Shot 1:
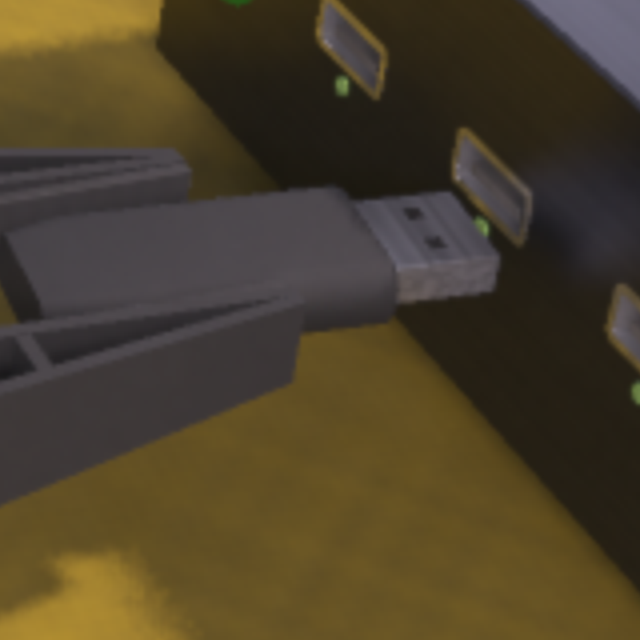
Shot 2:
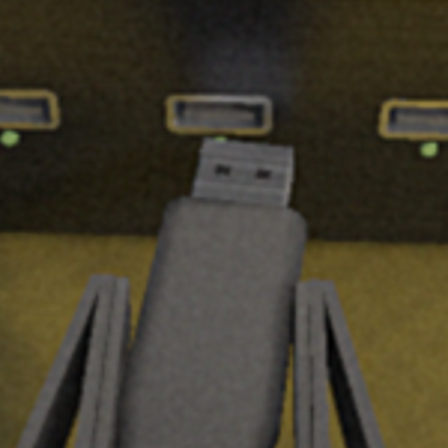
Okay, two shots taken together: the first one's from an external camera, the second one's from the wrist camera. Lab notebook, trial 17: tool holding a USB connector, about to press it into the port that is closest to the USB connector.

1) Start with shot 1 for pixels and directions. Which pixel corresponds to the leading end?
[472, 240]
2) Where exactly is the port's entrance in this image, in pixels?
[491, 185]
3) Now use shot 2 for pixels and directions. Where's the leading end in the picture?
[248, 154]
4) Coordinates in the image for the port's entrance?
[219, 114]
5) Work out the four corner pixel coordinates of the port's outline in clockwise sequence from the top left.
[173, 100], [264, 102], [264, 128], [174, 126]
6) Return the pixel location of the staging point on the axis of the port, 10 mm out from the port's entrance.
[216, 166]
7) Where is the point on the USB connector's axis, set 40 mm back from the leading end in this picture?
[200, 407]
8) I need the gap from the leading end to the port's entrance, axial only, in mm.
4.2 mm
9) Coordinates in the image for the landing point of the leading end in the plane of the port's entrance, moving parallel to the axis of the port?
[249, 133]
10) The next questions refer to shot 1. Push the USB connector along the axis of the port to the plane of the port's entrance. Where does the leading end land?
[507, 234]
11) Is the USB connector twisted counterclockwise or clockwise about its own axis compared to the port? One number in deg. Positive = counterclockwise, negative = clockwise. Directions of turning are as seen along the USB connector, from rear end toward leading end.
0
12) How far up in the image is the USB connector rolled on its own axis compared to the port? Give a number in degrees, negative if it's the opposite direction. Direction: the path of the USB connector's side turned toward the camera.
0
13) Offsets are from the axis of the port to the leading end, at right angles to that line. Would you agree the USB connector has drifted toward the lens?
Yes
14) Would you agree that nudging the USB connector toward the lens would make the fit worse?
Yes
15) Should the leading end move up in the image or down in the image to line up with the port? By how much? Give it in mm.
Up, 5.1 mm
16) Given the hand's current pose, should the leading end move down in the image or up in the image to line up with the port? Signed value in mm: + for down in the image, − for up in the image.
-5.1
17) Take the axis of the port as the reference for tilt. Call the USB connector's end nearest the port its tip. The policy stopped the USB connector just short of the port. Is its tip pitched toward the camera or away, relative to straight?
Its tip is pitched toward the camera.
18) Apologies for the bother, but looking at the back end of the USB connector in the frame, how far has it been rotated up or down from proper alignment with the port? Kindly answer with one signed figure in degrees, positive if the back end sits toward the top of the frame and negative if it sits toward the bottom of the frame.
+4°
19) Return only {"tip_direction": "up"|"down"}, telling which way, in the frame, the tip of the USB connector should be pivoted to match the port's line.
{"tip_direction": "up"}
